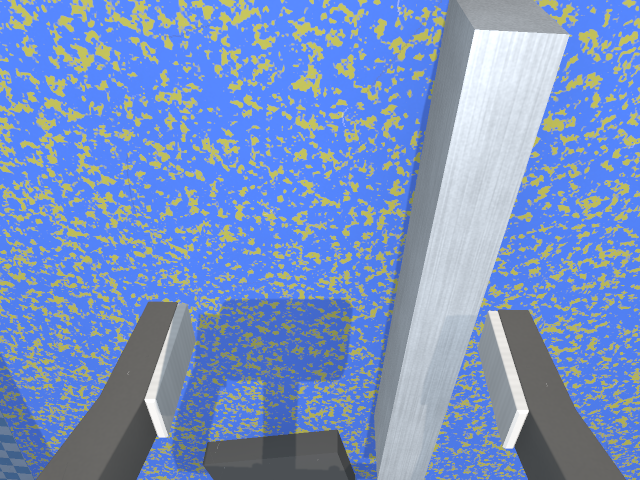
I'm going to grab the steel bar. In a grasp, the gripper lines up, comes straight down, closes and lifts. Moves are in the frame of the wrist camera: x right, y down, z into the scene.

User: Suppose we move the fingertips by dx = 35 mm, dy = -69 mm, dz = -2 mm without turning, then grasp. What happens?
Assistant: It swings in the fingers, since they grip too far from its center of mass.

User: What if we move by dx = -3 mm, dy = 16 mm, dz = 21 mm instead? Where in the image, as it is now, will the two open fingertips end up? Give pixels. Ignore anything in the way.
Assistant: (198, 365) and (448, 371)

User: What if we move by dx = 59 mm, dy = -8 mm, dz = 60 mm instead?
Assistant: (394, 274) and (594, 278)

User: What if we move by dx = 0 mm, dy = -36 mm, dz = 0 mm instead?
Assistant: (192, 178) and (482, 183)

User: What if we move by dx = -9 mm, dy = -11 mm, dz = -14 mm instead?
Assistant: (134, 284) and (458, 291)
